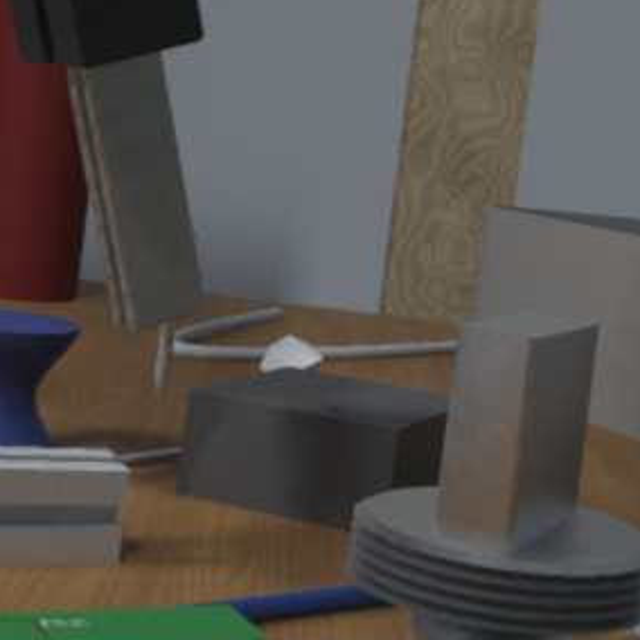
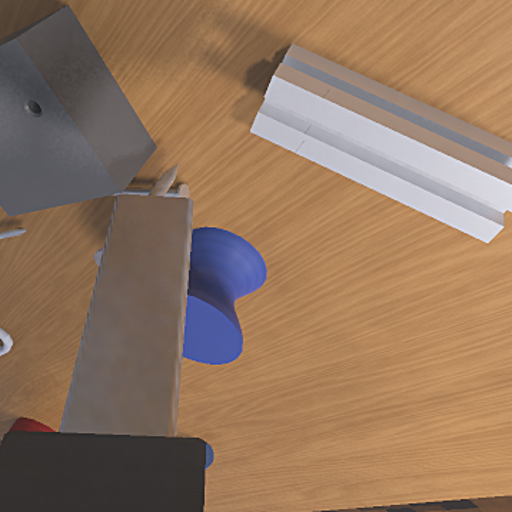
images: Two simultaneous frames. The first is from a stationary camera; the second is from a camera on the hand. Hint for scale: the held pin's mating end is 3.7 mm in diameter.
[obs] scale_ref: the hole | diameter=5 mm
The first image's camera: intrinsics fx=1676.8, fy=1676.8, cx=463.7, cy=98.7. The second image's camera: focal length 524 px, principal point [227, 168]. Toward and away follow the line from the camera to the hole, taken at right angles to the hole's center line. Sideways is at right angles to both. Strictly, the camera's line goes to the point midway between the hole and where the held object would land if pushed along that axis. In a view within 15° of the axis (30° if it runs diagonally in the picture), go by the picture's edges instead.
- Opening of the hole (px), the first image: [339, 409]
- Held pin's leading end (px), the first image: [158, 398]
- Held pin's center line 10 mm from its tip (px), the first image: [163, 356]
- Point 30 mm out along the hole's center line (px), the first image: [354, 292]
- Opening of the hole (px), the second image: [33, 108]
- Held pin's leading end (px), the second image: [177, 164]
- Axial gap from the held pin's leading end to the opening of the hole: 2.3 mm
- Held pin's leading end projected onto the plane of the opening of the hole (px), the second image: [180, 159]
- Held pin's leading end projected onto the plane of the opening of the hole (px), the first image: [157, 407]
